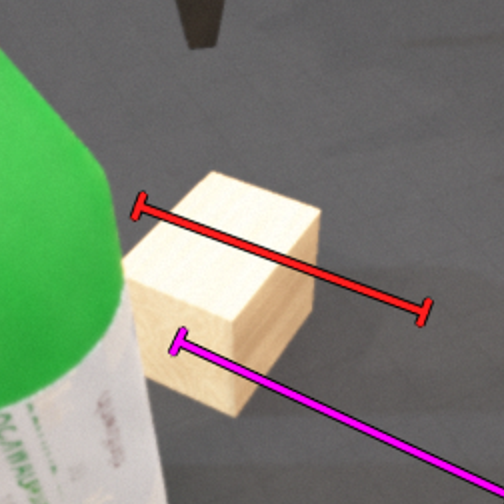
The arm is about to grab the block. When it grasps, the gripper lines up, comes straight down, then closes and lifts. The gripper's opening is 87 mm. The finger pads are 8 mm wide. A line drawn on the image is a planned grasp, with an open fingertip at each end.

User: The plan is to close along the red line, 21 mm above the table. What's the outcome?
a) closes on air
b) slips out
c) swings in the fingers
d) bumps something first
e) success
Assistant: e
